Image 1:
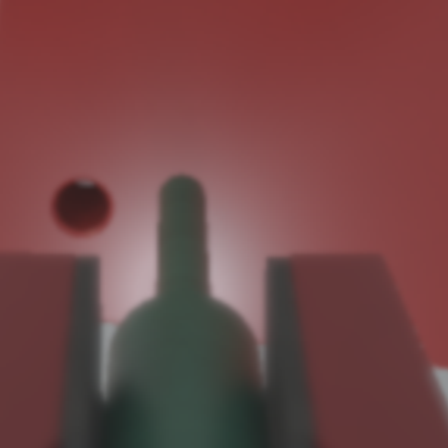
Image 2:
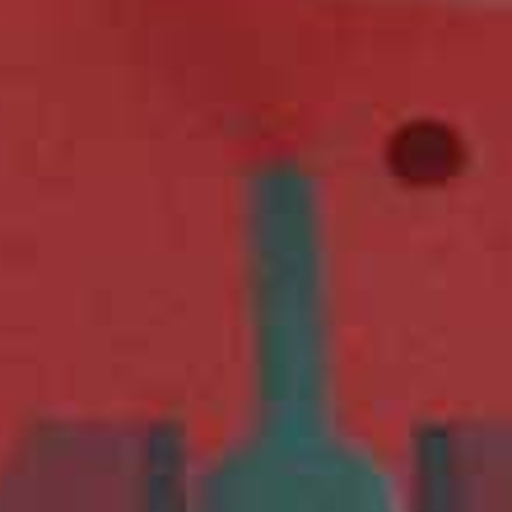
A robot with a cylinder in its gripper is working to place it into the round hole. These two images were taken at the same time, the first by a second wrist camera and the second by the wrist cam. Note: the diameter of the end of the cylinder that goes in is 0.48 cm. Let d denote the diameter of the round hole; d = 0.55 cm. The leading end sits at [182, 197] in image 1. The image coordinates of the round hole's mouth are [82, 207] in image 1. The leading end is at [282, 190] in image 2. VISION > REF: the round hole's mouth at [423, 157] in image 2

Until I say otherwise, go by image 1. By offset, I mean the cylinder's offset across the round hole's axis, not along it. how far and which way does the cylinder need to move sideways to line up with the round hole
10.0 mm left
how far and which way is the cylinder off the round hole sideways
10.0 mm right
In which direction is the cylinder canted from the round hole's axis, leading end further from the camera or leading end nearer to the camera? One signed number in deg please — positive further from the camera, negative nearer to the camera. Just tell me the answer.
1
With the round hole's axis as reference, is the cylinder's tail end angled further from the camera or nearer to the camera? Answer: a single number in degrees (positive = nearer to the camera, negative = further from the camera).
1
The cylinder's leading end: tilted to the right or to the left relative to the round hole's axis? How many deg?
1° right
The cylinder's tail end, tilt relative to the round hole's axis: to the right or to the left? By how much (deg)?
1° left
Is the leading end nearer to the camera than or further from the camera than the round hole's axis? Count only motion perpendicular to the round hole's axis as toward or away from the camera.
nearer
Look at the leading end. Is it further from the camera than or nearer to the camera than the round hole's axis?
nearer
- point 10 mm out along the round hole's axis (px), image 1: [77, 246]
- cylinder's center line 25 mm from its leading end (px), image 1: [183, 297]
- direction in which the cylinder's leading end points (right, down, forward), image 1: [0.06, -0.13, 0.99]
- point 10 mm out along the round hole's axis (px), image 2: [433, 224]
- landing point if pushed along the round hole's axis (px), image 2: [282, 179]
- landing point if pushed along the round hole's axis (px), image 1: [181, 191]
